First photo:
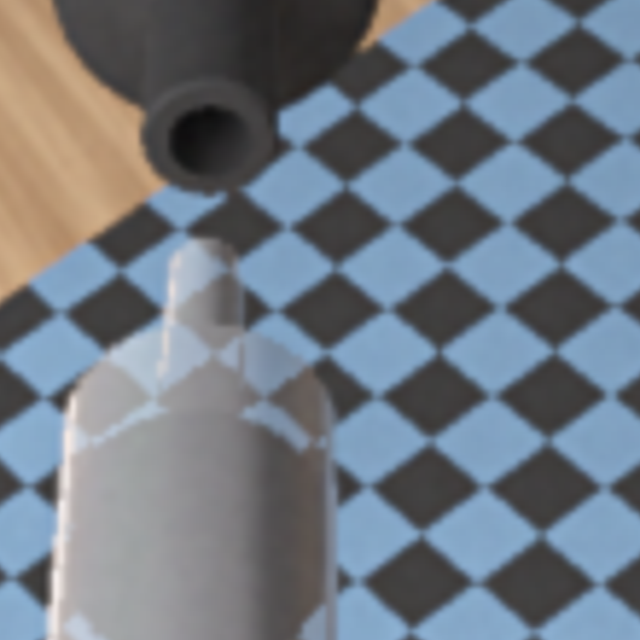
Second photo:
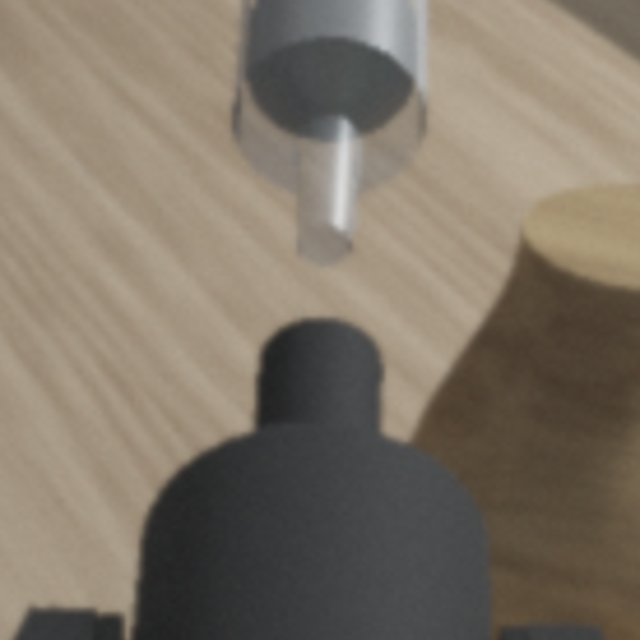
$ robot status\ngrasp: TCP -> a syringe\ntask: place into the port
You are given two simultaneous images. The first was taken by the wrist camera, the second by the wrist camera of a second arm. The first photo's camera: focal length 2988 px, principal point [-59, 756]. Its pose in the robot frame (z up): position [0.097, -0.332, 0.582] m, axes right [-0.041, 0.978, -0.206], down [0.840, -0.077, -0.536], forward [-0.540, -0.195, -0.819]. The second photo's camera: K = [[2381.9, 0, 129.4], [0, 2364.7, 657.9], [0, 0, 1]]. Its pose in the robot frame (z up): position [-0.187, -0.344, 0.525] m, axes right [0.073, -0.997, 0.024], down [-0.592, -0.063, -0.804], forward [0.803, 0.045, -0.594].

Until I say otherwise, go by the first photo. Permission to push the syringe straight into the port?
Yes. It's lined up and straight, so push it straight in.
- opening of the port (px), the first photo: [209, 142]
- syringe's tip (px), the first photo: [205, 265]
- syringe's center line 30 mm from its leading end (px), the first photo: [194, 600]
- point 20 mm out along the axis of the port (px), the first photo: [203, 335]
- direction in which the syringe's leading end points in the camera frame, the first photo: [0.08, -0.71, 0.70]
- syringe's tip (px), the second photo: [324, 245]
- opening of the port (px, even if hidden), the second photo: [320, 361]
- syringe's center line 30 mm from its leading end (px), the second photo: [332, 18]
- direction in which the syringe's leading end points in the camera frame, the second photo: [-0.08, 0.74, -0.66]
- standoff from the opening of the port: 13.1 mm
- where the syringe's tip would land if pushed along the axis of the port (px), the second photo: [320, 361]
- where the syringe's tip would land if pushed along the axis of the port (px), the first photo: [209, 142]
